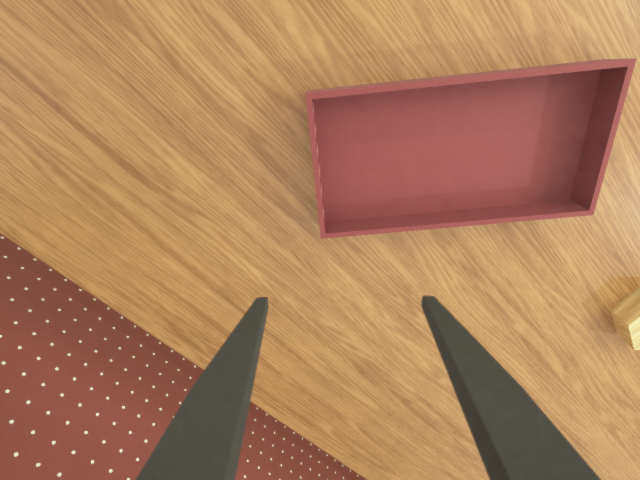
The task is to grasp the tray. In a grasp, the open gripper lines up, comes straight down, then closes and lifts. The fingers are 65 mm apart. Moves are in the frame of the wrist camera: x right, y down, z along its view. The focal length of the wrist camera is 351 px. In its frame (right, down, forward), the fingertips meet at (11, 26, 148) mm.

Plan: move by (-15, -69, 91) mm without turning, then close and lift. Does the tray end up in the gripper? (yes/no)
no

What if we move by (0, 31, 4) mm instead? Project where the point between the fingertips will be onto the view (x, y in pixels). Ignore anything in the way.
(344, 370)

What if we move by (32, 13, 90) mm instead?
(383, 296)
